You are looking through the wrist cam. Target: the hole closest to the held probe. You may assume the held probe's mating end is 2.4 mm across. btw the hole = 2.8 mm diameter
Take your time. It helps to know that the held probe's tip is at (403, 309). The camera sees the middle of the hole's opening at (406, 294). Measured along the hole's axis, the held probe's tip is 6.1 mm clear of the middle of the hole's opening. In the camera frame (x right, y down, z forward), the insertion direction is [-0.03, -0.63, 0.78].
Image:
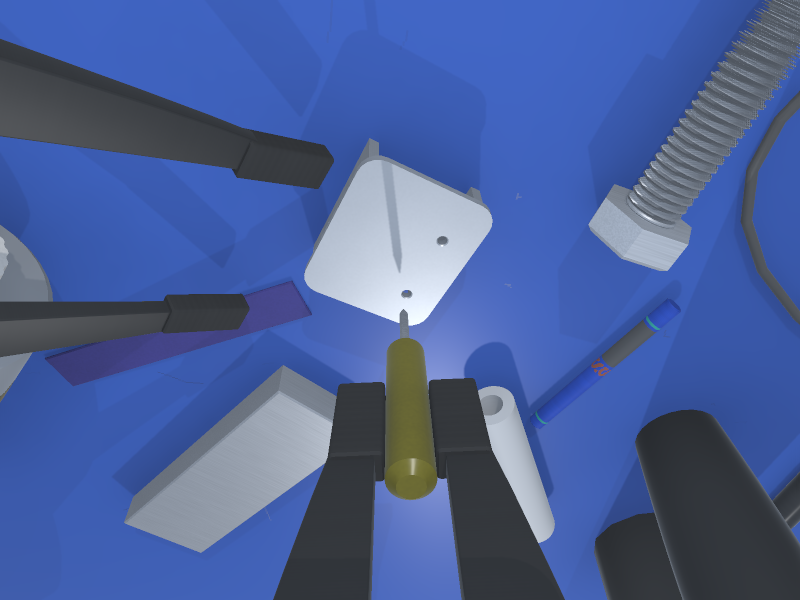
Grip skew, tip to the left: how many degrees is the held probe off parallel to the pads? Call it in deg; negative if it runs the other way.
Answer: 0
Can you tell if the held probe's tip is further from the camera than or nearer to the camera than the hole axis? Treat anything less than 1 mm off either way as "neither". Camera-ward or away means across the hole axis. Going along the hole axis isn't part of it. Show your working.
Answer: Tip at (403, 309), hole at (406, 294)
Gap along the axis ≈ 6.1 mm
Pushed straight in, it lands at (402, 296)
Its miss has a component of 1.7 px further from the camera
Scale that way ≈ 2.63 px/mm
Offset = 1.7 / 2.63 = 0.6 mm
So: neither
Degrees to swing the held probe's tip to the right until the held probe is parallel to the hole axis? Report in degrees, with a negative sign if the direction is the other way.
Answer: 0
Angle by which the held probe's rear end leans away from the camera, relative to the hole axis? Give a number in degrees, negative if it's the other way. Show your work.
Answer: If it were straight, the held probe would be seen about 40° from end-on
It's seen about 25° from end-on
Its rear end leans 40 - 25 = 15° nearer to the camera, so its tip points further from the camera
So: -15
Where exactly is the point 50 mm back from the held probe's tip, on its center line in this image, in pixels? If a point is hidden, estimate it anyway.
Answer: (407, 407)
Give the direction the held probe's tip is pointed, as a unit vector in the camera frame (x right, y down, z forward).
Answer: [-0.01, -0.40, 0.91]
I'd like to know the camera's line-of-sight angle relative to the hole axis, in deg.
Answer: 38°
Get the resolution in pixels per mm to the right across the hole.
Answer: 3.4
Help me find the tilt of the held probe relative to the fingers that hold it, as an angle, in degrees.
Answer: 0°
